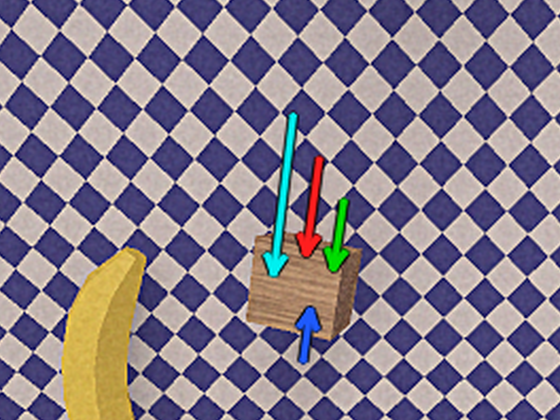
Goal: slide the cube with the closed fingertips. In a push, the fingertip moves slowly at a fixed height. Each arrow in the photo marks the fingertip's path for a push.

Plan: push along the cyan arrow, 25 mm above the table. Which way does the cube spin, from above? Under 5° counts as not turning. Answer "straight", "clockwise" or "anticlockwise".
anticlockwise

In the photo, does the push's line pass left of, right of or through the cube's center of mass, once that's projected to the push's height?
Left of it

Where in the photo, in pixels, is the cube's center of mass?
[306, 283]

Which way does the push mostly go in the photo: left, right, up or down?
down

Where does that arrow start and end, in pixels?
From [293, 115] to [273, 273]
